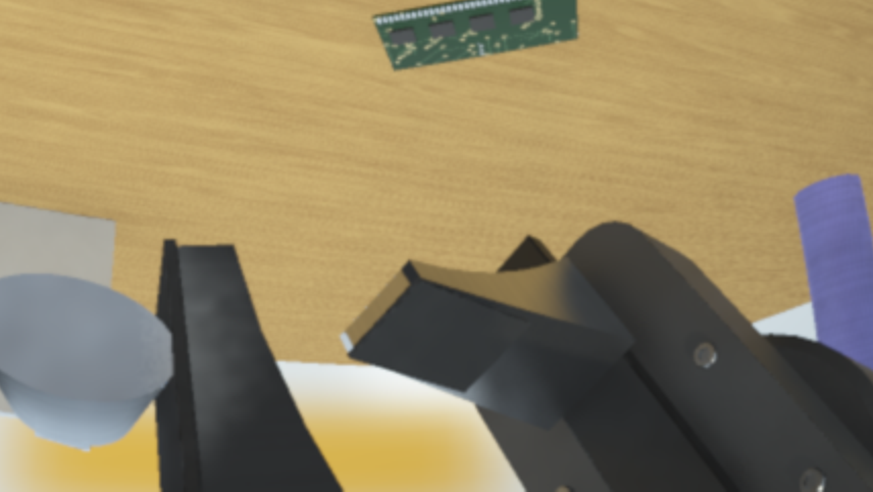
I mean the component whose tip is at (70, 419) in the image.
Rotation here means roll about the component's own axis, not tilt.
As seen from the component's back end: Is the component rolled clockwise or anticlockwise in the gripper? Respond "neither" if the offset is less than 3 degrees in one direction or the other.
Clockwise

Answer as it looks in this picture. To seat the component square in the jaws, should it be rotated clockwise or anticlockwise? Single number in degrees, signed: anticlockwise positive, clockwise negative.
17.3

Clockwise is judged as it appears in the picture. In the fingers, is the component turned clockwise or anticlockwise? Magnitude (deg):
17.3 degrees clockwise

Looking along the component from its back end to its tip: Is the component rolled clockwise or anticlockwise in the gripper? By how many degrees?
17.3 degrees clockwise
